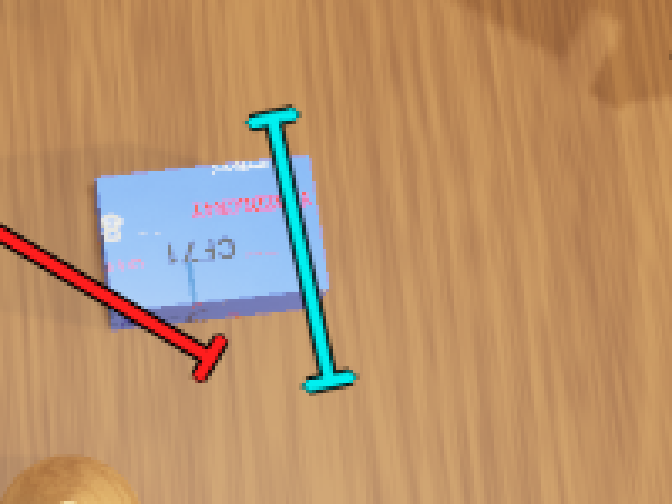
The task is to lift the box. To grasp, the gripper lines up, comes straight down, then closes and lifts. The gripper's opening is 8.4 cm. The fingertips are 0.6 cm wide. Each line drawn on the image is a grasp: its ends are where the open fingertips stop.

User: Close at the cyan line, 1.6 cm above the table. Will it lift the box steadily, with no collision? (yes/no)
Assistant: yes
